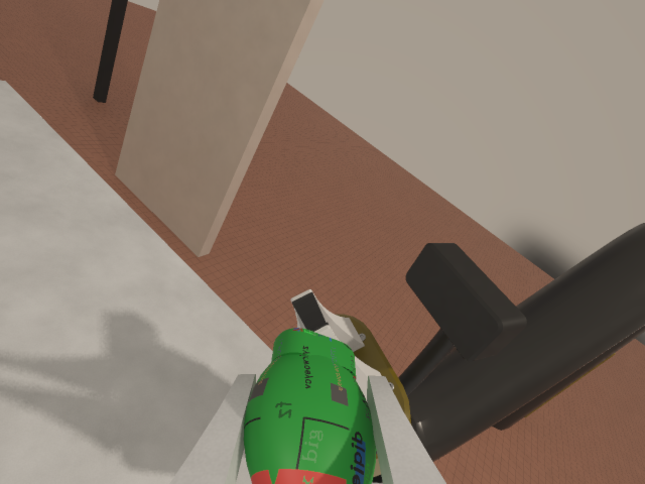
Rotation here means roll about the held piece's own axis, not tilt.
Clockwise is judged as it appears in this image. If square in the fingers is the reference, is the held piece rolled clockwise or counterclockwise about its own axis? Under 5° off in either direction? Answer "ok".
Clockwise
